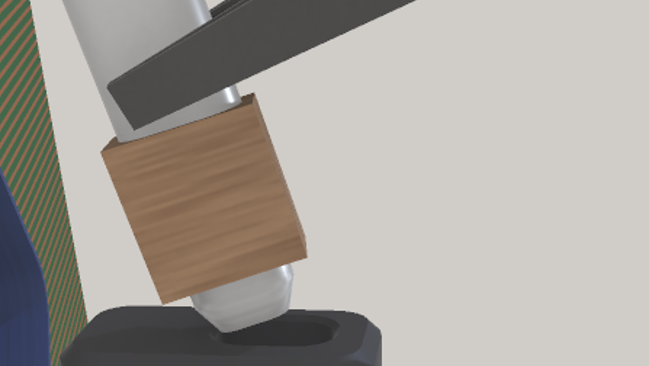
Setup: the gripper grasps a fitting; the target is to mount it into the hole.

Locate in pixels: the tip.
(255, 317)
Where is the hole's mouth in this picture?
(275, 329)
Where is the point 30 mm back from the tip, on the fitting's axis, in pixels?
(165, 81)
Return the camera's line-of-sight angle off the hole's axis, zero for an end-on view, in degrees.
71°
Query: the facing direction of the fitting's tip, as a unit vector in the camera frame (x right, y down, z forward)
[0.28, 0.89, 0.36]
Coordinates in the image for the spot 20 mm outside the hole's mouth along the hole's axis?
(269, 170)
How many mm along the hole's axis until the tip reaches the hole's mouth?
1.5 mm
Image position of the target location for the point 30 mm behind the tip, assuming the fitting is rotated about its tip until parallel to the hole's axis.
(244, 70)
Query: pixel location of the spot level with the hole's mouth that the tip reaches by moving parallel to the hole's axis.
(255, 329)
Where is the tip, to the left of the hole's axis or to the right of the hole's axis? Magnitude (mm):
left, 2.4 mm
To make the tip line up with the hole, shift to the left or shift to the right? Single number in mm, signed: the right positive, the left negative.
2.4
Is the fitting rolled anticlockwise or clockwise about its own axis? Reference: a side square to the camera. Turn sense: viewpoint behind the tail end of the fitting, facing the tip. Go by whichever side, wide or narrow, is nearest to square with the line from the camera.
clockwise
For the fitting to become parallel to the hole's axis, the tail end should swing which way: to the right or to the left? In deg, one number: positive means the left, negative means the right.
-18
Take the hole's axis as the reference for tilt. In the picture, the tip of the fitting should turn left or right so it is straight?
left
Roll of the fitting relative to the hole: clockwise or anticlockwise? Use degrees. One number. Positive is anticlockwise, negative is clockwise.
9
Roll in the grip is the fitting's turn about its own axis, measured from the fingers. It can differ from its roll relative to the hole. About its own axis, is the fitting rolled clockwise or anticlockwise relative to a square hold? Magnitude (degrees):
0°
